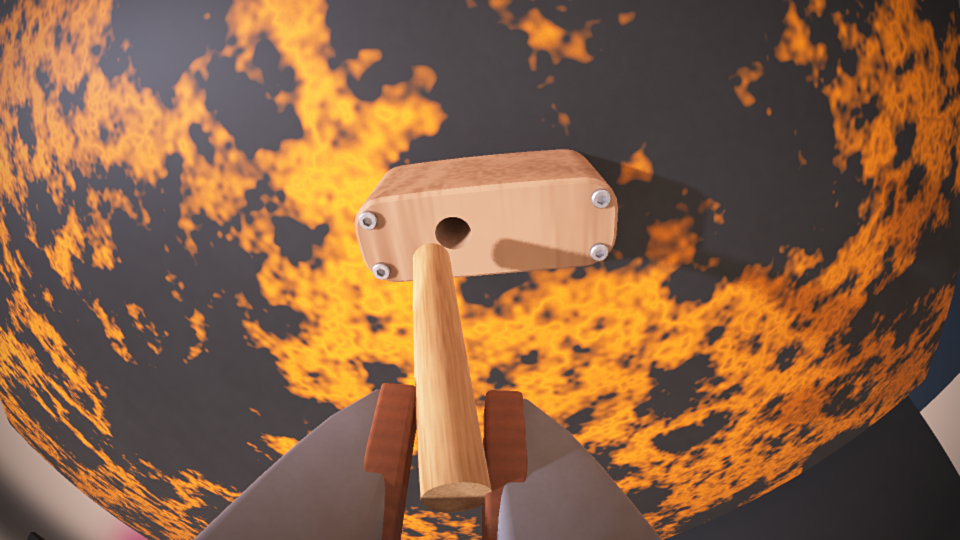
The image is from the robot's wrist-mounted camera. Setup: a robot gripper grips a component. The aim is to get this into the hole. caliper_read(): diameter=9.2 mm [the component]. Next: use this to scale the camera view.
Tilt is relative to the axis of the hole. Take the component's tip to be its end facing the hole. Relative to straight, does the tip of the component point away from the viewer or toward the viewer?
away
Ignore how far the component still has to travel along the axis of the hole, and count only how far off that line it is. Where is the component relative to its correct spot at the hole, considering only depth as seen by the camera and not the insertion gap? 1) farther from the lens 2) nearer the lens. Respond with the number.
1
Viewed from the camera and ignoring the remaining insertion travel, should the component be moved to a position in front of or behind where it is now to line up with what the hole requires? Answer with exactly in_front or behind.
in_front
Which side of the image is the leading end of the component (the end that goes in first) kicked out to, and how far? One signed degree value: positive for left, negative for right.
8.9°
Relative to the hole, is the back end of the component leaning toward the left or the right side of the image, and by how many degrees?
Toward the right side, 8.9 degrees
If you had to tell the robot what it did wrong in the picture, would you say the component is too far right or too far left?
I'd say it's too far left.
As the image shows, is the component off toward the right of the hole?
No
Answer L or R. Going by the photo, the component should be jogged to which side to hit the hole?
R
